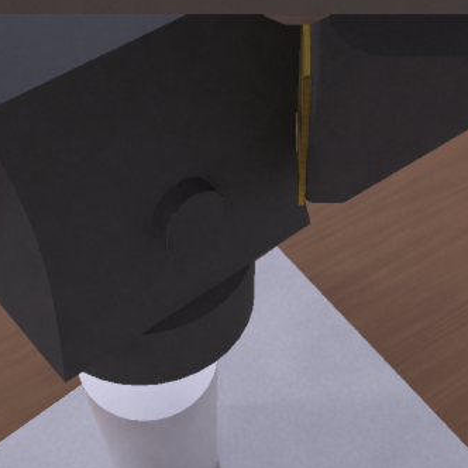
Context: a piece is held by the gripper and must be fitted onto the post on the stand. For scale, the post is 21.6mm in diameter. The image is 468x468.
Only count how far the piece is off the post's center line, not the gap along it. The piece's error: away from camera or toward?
Toward the camera.
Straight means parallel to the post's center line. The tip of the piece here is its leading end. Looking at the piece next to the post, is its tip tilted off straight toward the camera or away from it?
Its tip is tilted off toward the camera.
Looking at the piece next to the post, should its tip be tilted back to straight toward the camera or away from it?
Its tip should be tilted back away from the camera.
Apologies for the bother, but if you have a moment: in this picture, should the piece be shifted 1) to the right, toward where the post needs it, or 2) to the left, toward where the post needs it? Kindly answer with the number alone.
2
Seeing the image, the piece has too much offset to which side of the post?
The right
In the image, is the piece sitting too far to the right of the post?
Yes
